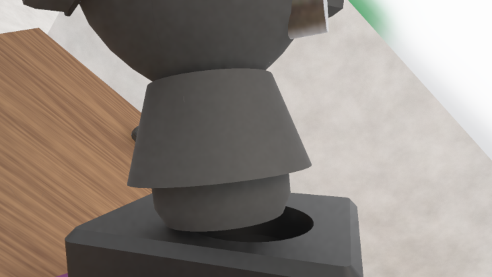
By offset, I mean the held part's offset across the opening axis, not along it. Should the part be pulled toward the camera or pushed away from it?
pushed
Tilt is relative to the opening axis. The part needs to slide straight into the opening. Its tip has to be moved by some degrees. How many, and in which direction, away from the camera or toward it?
4.9 degrees, away from the camera.
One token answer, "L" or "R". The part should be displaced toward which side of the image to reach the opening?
R
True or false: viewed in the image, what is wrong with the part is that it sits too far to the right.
False
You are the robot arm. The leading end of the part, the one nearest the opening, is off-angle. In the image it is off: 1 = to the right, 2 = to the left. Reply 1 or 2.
1
